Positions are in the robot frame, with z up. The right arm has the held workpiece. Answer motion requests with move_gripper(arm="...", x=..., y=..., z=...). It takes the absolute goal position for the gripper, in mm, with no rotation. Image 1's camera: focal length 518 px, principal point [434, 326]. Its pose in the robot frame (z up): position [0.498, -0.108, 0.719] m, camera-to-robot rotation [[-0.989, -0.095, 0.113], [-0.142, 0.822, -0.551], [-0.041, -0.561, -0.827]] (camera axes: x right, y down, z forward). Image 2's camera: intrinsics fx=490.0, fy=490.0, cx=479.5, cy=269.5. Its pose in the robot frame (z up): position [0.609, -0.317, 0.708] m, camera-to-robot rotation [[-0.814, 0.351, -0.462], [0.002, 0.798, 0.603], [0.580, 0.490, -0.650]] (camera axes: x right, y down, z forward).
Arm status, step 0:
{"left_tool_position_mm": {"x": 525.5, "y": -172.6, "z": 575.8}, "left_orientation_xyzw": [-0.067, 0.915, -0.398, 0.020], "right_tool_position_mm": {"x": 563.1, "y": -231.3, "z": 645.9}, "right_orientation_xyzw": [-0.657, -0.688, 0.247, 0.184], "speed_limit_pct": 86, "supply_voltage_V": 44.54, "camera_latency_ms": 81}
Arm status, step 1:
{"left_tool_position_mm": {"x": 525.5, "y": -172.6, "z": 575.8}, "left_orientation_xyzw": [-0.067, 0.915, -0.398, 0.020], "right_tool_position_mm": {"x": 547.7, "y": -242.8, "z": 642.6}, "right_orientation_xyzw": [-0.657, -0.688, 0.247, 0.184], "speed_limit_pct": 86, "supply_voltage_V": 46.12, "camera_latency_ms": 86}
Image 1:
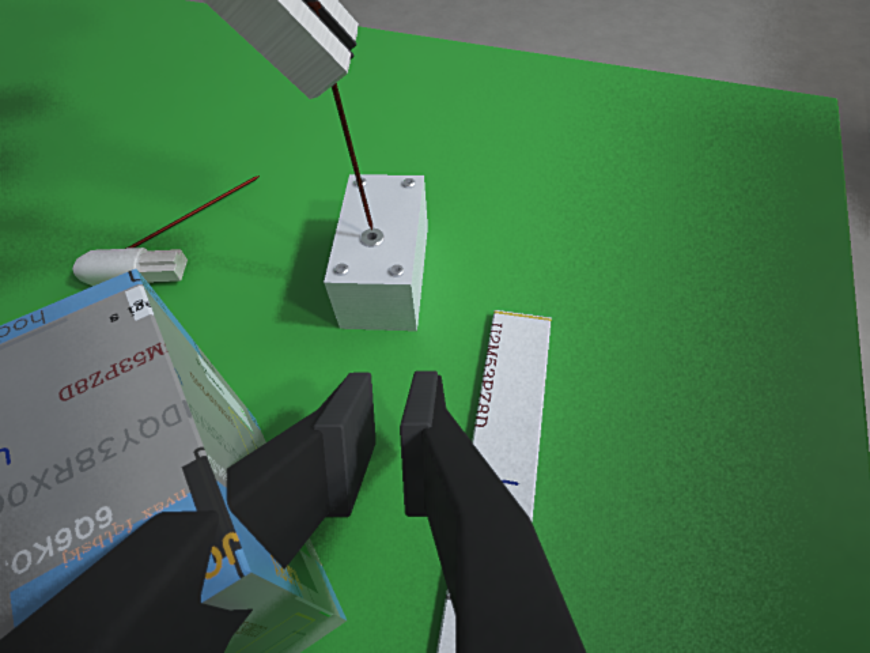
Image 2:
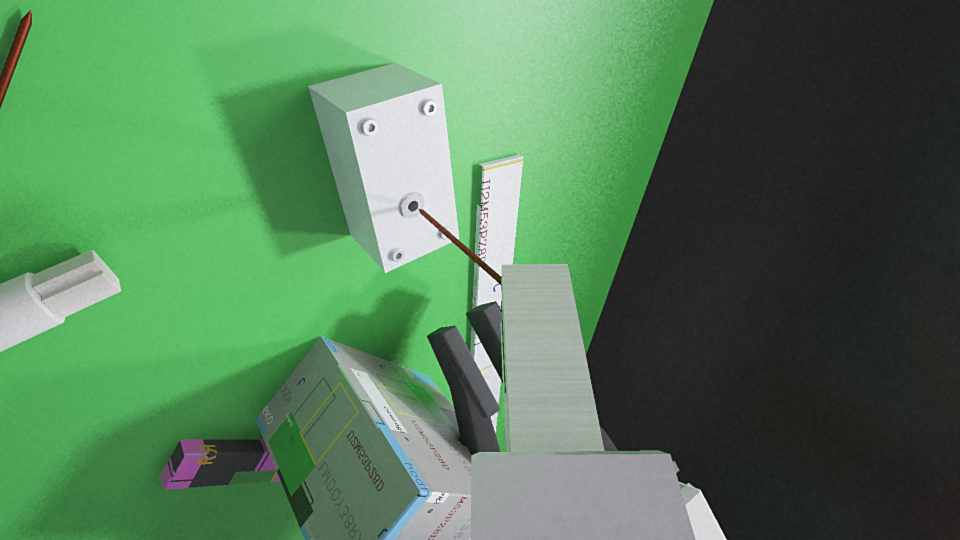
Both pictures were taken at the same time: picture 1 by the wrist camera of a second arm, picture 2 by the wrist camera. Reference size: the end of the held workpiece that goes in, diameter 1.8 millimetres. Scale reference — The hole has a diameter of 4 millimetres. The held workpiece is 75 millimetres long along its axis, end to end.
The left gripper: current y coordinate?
-172.6 mm

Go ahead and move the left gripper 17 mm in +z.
move_gripper(arm="left", x=525.5, y=-172.6, z=592.8)

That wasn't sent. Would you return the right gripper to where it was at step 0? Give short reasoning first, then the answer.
Now at {"x": 547.7, "y": -242.8, "z": 642.6}
Move by {"x": 15.4, "y": 11.5, "z": 3.3}
x: 547.7 + 15.4 = 563.1
y: -242.8 + 11.5 = -231.3
z: 642.6 + 3.3 = 645.9
Answer: move_gripper(arm="right", x=563.1, y=-231.3, z=645.9)

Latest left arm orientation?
[-0.067, 0.915, -0.398, 0.020]
